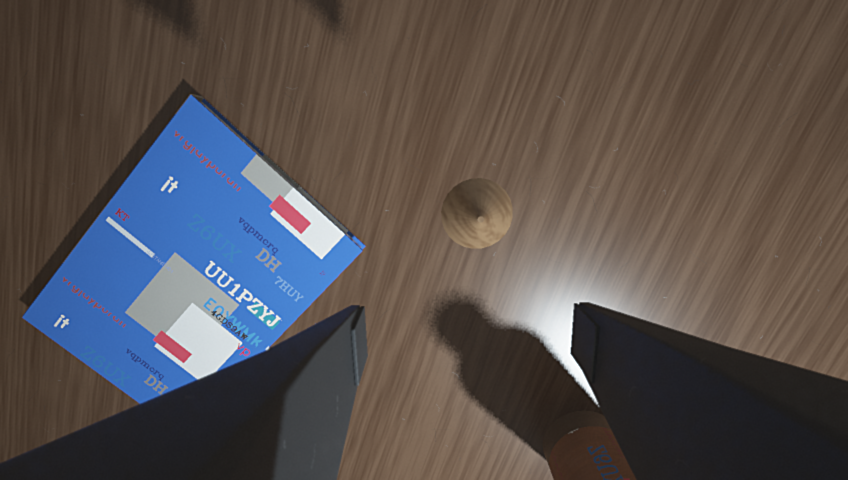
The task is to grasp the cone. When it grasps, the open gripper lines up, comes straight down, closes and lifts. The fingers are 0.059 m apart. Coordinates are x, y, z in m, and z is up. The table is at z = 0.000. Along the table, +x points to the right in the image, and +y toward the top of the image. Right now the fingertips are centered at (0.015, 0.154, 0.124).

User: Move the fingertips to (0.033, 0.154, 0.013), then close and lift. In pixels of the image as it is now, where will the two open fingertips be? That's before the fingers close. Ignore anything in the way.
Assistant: (429, 240) and (531, 239)

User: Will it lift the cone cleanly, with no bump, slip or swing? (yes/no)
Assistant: no
